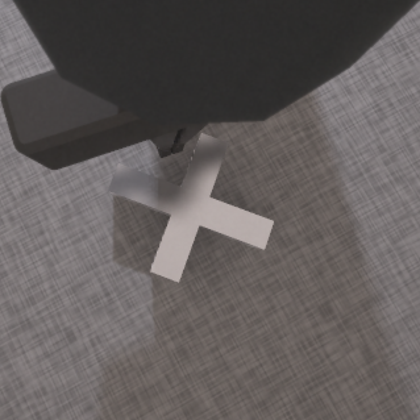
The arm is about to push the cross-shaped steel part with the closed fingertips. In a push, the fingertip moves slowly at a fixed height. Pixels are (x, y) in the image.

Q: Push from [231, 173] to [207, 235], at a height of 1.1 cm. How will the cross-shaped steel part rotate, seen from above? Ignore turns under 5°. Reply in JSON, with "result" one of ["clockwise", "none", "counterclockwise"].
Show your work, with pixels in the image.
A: In the image, it goes mostly down.
The center of mass is at [188, 207].
The push's line passes right of the center of mass.
Pushing down, right of the center of mass, turns it clockwise.
Answer: {"result": "clockwise"}
